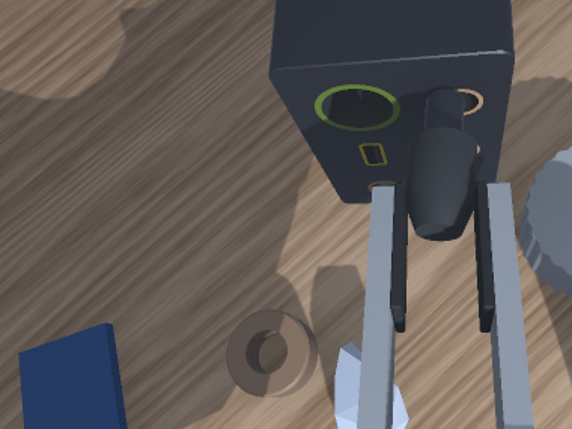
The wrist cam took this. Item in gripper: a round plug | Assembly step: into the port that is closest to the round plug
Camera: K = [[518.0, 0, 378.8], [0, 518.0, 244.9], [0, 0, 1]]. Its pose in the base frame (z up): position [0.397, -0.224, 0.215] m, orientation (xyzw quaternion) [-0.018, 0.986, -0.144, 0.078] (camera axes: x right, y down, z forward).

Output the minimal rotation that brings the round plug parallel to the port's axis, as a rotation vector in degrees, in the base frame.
[-4, 0, 3]

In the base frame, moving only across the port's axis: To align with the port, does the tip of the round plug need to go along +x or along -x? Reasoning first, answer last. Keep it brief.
Move right ≈ 3.3 mm, along [-1.00, -0.04, 0.00]
Move to the far side ≈ 3.8 mm, along [0.00, 0.00, -1.00]
x: 3.3 × -1.0 + 3.8 × 0.0 = -3.3 mm
=> -x

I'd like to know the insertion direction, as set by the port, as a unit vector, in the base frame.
[0.04, -1.00, 0.00]

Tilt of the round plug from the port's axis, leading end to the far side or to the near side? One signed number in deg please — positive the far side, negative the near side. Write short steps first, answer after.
Leading end at [445, 96]
30 mm back along its center line: [439, 208]
If it were straight, that would be at [447, 211]
The difference has a component of 3.3 px to the near side
At about 1.55 px/mm, that's 3.3 / 1.55 = 2.1 mm
Its tail end leans asin(2.1 / 30) = 4° that way, so its leading end points to the far side
=> 4

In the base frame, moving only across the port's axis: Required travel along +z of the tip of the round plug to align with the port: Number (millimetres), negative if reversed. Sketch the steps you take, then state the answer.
Move right ≈ 3.3 mm, along [-1.00, -0.04, 0.00]
Move to the far side ≈ 3.8 mm, along [0.00, 0.00, -1.00]
z: 3.3 × 0.0 + 3.8 × -1.0 = -3.8 mm
=> -3.8

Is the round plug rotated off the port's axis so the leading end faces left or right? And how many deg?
right, 3°

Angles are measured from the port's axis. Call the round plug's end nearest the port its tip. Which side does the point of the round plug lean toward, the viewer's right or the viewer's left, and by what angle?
The viewer's right, 3°

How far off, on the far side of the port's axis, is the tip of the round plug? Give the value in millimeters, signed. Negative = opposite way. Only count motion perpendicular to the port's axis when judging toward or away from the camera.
-3.8

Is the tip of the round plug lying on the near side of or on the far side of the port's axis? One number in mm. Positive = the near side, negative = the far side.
3.8

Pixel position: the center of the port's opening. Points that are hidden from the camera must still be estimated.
[458, 102]

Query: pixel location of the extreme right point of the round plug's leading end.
[458, 96]

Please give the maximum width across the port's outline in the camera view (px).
39 px

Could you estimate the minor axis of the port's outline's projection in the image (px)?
21 px

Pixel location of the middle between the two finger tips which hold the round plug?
[440, 198]

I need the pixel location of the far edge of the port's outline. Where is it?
[458, 113]

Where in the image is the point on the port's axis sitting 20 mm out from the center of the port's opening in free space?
[460, 175]

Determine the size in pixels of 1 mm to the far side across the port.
2.2

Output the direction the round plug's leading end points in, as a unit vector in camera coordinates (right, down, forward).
[0.09, -0.93, 0.34]

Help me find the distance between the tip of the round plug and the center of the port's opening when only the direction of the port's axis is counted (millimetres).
0.4 mm

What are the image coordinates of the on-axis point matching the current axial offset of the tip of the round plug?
[458, 104]

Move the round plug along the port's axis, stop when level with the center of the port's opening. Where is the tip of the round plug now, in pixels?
[445, 95]
